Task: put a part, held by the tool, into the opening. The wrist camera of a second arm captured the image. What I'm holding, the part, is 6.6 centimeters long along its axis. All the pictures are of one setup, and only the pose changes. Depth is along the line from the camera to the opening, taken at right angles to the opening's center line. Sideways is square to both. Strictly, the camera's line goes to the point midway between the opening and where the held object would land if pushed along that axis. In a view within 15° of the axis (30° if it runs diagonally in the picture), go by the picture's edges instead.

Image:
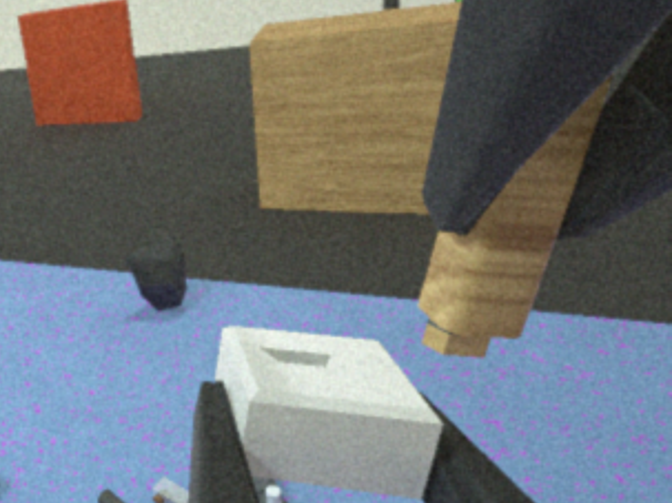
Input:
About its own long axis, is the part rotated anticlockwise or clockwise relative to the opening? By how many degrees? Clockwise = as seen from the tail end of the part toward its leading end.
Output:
5° anticlockwise
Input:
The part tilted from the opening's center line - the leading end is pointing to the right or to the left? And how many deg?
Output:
1° left
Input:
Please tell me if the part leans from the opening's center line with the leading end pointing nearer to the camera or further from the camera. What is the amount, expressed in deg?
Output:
1° further
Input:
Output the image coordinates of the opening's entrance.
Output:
(298, 357)

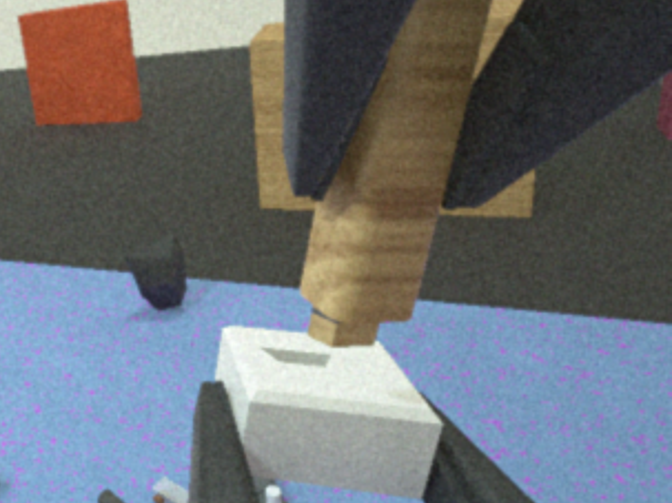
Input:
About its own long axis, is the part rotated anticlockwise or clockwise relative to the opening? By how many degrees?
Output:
16° anticlockwise
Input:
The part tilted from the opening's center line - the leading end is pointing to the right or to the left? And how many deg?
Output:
0°
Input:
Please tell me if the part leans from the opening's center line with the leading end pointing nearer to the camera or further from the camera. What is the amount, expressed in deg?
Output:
0°
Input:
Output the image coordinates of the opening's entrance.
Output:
(298, 357)

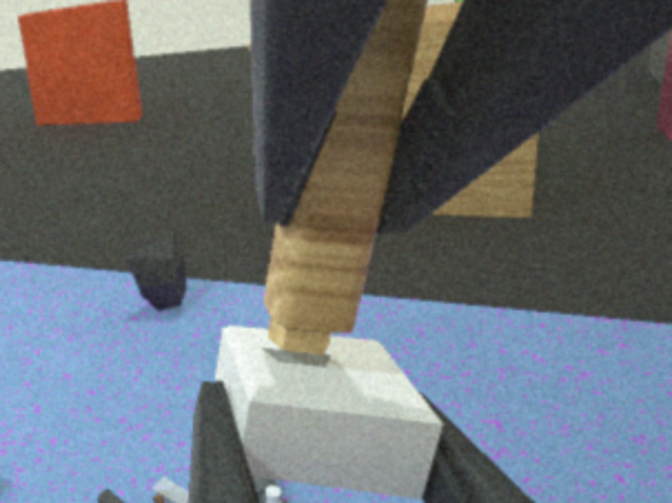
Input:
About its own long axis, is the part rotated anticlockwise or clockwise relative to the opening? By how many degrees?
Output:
0°
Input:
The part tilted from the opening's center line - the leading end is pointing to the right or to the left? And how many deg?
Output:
0°
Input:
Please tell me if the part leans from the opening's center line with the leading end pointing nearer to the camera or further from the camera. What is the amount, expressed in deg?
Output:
0°
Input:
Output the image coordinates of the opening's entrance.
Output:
(298, 357)

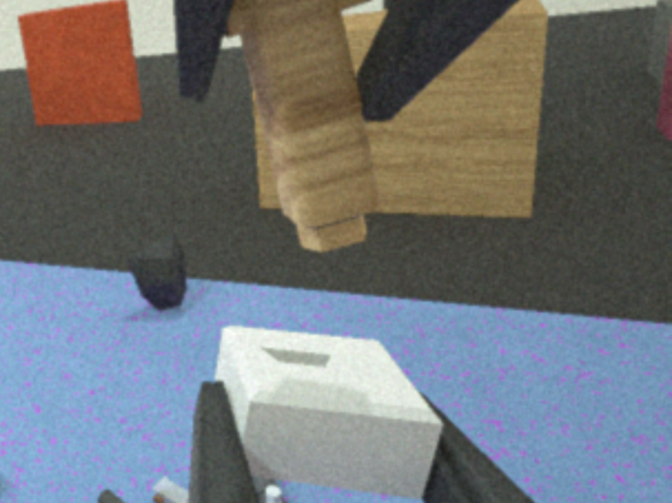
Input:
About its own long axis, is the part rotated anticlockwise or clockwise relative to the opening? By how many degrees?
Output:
5° anticlockwise
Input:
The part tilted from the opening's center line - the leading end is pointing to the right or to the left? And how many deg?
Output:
19° right
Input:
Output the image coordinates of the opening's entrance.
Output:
(298, 357)

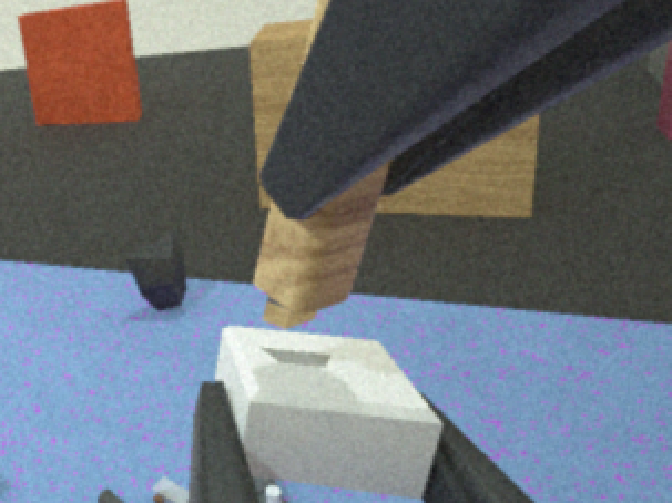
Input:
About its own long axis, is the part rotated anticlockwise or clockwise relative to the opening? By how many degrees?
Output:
33° anticlockwise
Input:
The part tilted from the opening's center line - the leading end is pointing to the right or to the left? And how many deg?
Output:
3° left
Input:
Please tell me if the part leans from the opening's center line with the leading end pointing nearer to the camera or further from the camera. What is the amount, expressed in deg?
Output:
8° further
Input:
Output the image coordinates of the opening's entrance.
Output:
(298, 357)

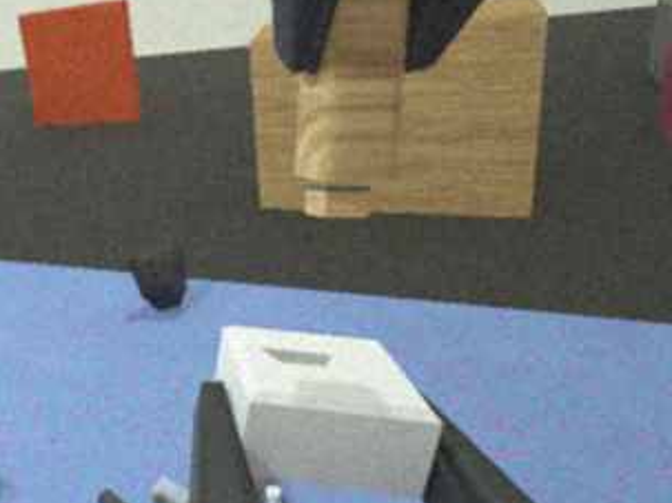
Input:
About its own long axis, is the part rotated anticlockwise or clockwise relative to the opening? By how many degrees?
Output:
7° anticlockwise
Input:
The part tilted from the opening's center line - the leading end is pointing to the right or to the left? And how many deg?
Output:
7° right
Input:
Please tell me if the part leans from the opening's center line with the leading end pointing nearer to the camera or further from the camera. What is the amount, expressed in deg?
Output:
8° nearer
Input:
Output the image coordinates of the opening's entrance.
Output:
(298, 357)

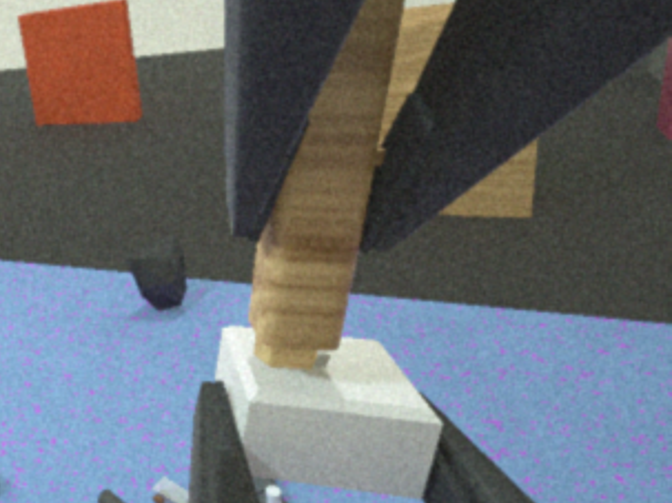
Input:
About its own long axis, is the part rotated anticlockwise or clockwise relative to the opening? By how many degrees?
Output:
1° anticlockwise
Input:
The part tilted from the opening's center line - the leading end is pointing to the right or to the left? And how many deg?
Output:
1° right
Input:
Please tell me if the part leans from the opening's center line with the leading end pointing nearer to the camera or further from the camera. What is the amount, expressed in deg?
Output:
3° further
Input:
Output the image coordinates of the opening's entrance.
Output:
(298, 357)

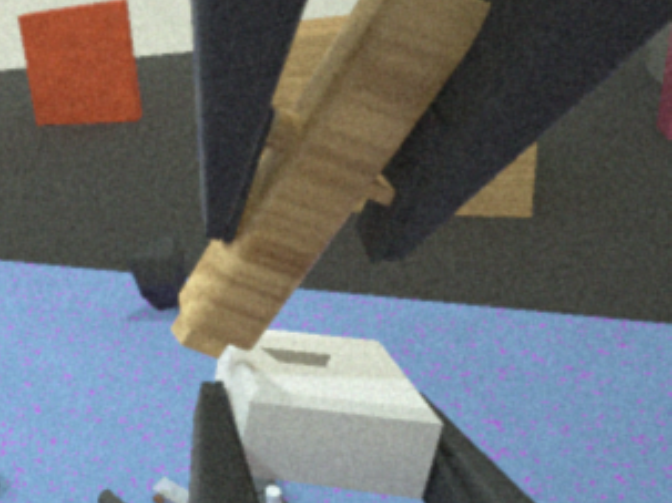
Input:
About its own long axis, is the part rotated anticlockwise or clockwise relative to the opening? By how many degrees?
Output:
0°
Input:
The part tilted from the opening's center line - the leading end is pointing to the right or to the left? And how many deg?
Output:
20° left
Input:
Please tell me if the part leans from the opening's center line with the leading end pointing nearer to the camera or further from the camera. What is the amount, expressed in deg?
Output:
4° further
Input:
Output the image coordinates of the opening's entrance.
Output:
(298, 357)
